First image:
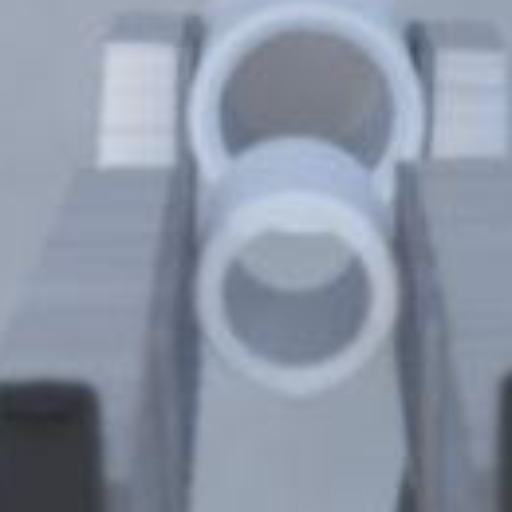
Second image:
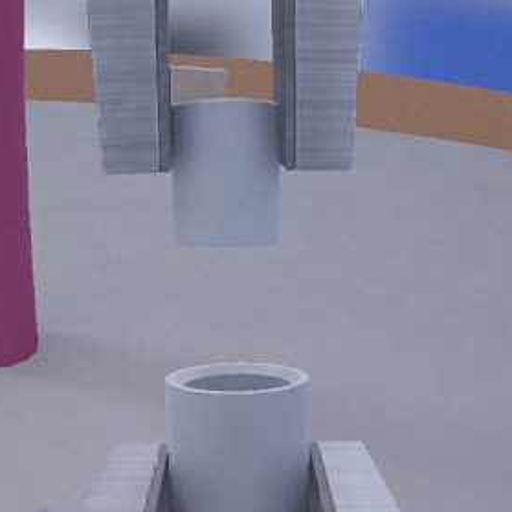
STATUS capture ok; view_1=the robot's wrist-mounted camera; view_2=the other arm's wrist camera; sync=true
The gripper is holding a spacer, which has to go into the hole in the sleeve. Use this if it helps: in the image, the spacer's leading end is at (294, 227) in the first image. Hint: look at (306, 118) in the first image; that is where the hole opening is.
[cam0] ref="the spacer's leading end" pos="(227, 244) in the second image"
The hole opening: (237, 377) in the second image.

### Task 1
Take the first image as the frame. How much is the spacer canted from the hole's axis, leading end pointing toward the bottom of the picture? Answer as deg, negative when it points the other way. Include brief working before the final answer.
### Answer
Leading end at (294, 227)
20 mm back along its center line: (296, 292)
If it were straight, that would be at (296, 292)
The difference has a component of 0.0 px toward the bottom of the picture
At about 12.63 px/mm, that's 0.0 / 12.63 = 0.0 mm
Its back end leans asin(0.0 / 20) = 0° that way
Answer: 0
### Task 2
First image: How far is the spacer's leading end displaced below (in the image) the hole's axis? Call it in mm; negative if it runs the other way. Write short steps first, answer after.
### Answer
Leading end at (294, 227), hole at (306, 118)
Gap along the axis ≈ 21.5 mm
Pushed straight in, it lands at (293, 172)
Its miss has a component of 53.7 px toward the bottom of the picture
Scale that way ≈ 10.05 px/mm
Offset = 53.7 / 10.05 = 5.3 mm
Answer: 5.3
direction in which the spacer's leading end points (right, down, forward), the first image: [0.01, -0.20, 0.98]
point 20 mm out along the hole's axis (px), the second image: (235, 251)
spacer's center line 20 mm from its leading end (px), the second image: (224, 110)
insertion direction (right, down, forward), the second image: [0.02, 0.96, 0.28]
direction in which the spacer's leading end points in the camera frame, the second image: [0.02, 0.96, 0.28]
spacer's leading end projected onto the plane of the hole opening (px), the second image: (229, 384)
